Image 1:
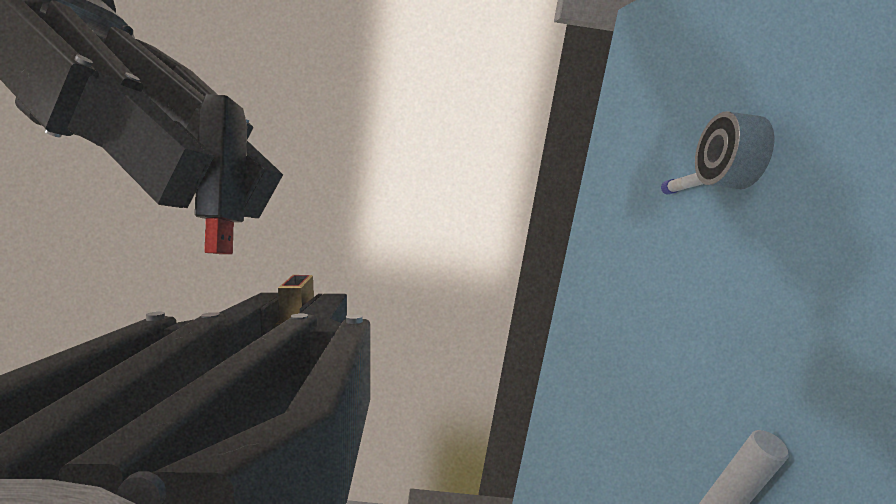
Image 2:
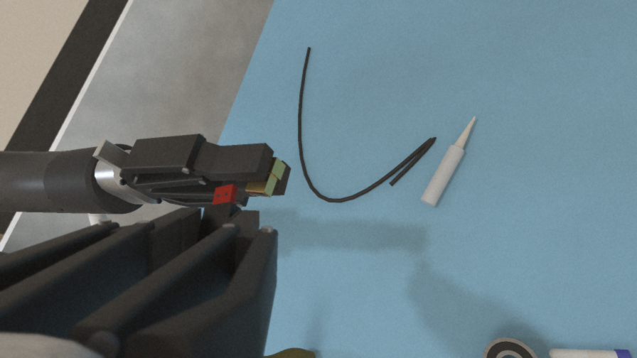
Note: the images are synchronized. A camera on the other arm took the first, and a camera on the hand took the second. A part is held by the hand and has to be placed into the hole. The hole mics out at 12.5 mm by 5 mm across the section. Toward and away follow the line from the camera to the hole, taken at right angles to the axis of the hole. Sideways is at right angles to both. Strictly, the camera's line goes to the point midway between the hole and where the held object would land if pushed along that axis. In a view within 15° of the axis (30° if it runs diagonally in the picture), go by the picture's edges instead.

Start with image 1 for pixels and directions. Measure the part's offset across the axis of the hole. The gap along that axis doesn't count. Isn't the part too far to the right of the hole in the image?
No

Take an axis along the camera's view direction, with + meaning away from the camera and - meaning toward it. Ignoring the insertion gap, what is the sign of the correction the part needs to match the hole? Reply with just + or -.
-

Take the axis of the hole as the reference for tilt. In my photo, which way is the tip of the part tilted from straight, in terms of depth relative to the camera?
Toward the camera

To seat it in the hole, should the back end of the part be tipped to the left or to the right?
left

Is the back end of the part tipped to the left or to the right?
right
